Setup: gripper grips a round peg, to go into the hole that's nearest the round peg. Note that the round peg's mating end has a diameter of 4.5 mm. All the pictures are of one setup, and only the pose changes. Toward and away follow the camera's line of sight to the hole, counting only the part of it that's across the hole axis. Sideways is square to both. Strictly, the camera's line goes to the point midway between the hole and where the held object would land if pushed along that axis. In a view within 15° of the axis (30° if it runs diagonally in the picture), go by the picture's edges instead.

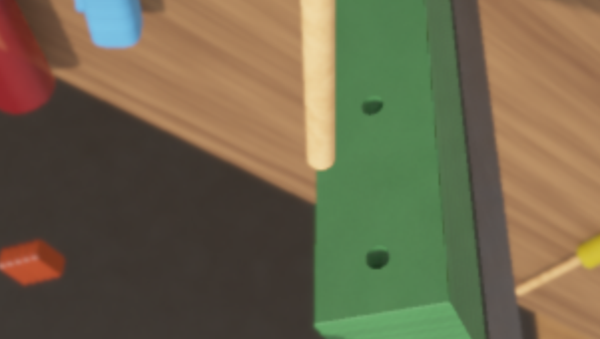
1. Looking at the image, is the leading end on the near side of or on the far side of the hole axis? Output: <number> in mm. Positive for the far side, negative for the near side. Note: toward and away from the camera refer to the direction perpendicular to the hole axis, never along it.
-2
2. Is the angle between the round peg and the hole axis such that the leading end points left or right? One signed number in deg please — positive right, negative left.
-17
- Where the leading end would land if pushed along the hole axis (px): (385, 260)
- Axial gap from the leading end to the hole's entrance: 36 mm

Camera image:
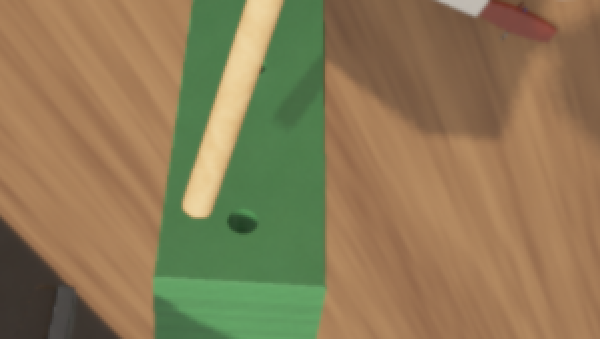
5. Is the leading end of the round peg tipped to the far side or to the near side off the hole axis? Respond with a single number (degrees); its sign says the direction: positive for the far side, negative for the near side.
-12
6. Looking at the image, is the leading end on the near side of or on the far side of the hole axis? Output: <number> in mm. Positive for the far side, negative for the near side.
-5
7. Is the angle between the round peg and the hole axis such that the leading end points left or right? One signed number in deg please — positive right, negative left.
-12
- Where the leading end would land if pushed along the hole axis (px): (195, 242)
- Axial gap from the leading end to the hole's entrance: 8 mm

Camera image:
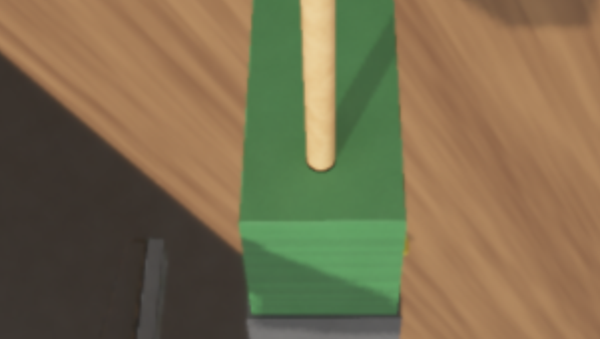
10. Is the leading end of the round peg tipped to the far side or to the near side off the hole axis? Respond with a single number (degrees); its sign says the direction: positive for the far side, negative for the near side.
0
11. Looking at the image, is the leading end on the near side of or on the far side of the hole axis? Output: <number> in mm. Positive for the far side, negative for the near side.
0
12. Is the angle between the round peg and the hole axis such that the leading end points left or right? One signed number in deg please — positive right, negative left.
0
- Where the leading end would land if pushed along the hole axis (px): (321, 160)
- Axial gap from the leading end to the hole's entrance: 0 mm

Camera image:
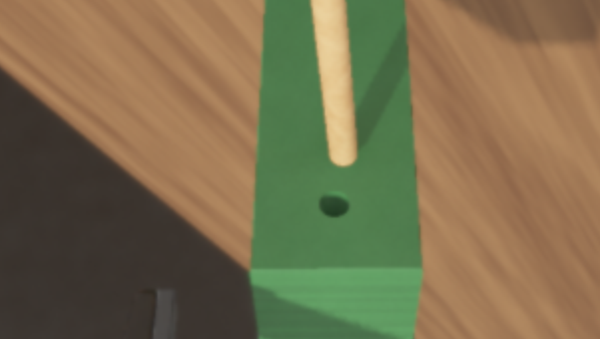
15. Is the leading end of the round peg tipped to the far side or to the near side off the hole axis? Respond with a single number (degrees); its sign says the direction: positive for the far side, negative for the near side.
1
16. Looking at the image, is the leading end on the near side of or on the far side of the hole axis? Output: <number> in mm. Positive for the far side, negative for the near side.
9
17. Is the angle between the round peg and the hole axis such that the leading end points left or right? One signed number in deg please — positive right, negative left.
4
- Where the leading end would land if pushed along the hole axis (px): (343, 158)
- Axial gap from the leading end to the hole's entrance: 1 mm

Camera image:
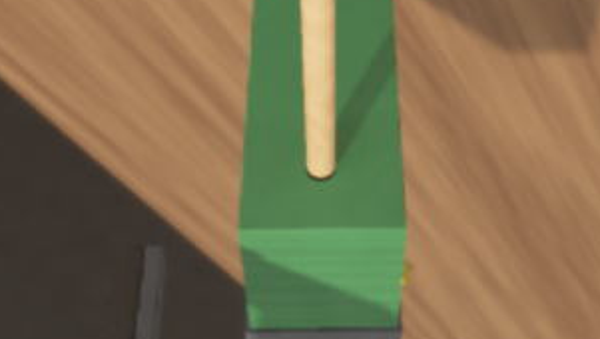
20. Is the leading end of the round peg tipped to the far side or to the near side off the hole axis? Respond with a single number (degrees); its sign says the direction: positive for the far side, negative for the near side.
0
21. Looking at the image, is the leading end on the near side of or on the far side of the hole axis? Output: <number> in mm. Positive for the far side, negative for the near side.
0
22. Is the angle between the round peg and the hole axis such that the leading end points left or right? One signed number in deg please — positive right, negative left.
0
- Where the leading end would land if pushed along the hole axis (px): (321, 169)
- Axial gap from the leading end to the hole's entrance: 1 mm

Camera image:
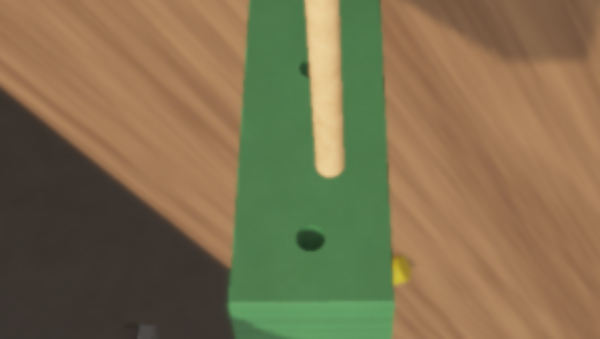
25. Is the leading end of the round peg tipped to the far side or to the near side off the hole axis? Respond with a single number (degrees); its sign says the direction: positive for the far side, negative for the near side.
-2
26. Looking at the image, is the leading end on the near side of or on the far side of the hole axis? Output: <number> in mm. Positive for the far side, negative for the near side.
7
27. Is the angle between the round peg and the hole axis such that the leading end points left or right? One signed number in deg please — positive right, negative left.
1
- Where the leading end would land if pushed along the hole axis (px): (331, 200)
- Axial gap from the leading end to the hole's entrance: 10 mm

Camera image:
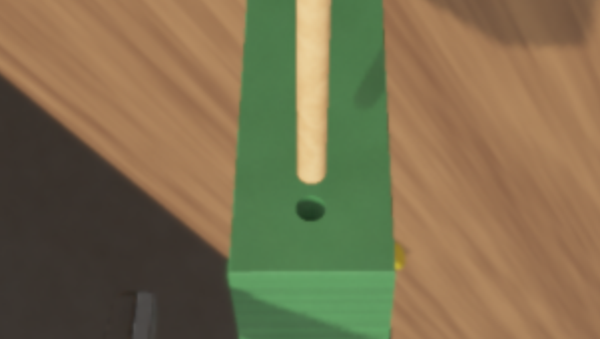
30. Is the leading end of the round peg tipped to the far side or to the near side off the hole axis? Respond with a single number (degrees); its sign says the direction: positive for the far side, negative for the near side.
-4
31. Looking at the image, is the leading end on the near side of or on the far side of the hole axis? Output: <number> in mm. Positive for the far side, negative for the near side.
3
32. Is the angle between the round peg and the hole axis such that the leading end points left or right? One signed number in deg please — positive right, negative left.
-2
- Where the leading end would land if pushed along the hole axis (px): (312, 193)
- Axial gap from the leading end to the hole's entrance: 6 mm

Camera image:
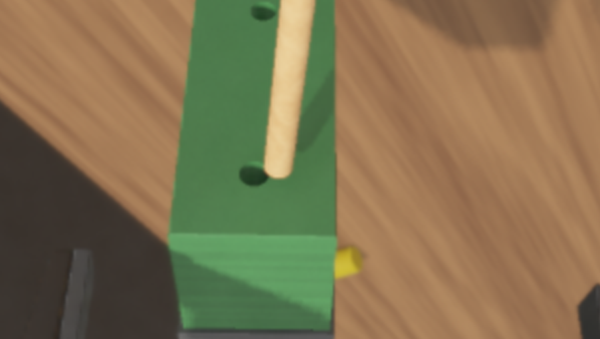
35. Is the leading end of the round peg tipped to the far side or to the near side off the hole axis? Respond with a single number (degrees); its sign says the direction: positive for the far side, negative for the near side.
-2
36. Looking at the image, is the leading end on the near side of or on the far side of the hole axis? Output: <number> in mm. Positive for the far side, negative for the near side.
0
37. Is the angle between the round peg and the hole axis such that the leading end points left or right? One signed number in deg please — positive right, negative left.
-4
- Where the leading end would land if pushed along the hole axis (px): (278, 175)
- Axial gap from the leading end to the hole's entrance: 2 mm
